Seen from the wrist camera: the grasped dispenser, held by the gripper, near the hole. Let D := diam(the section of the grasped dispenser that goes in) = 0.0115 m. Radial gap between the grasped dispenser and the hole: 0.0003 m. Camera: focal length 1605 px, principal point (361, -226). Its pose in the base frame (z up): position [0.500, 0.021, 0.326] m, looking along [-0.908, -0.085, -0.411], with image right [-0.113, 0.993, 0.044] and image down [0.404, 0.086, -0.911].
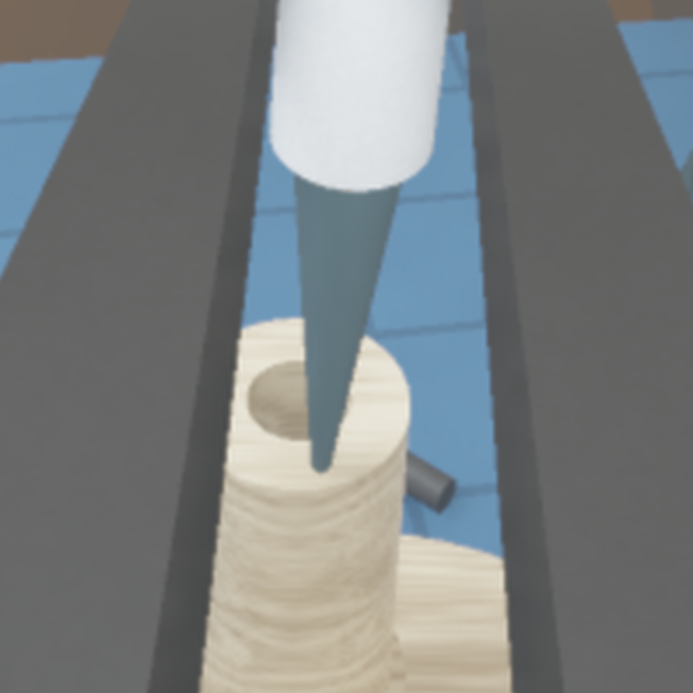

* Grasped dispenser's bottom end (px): (321, 464)
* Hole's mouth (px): (298, 399)
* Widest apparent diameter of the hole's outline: 105 px
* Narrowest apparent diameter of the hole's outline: 80 px
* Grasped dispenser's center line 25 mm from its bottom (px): (337, 292)
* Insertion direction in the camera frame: [-0.04, 0.91, 0.41]
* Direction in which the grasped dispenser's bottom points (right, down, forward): [-0.08, 0.89, 0.44]

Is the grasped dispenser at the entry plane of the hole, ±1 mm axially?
Yes
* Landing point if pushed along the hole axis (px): (320, 466)
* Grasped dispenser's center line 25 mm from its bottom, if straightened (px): (329, 286)

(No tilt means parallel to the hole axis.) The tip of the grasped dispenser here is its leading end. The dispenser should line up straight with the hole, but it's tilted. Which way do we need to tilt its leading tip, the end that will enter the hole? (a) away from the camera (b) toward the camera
b

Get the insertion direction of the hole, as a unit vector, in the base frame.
[0.00, 0.00, -1.00]

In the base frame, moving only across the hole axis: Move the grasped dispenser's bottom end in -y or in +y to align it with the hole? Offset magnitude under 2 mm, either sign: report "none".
-y

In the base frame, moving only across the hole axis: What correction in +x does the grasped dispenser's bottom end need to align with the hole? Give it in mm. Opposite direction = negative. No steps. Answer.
-9

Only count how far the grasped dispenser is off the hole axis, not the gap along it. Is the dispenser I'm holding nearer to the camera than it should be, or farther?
It's nearer than it should be.

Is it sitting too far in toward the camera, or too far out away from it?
Too far in toward the camera

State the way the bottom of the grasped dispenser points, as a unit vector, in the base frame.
[-0.03, -0.04, -1.00]

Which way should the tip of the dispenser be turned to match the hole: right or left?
Right

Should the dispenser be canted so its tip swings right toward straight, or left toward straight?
Right

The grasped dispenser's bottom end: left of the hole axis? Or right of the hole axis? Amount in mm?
Right, 3 mm

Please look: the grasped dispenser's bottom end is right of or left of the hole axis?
Right
